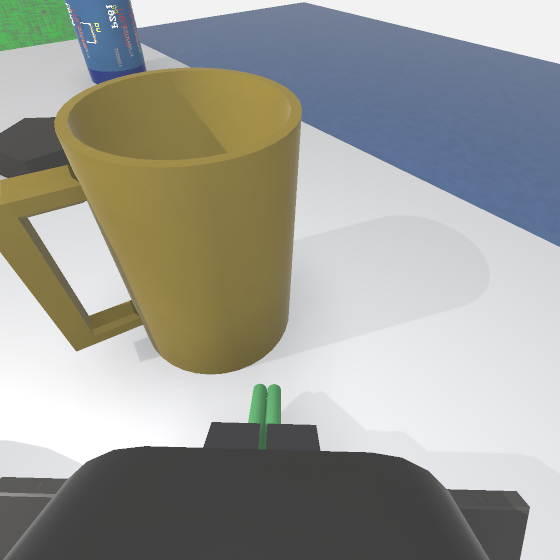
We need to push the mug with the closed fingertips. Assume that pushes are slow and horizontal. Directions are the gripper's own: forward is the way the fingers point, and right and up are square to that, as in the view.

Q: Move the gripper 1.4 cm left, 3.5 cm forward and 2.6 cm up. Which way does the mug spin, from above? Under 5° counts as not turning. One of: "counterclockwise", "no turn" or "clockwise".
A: counterclockwise

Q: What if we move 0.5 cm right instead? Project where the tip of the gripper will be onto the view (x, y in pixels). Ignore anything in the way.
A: (278, 411)

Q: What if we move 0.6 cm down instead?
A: (266, 425)

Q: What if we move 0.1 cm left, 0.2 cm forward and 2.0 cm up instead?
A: (264, 362)
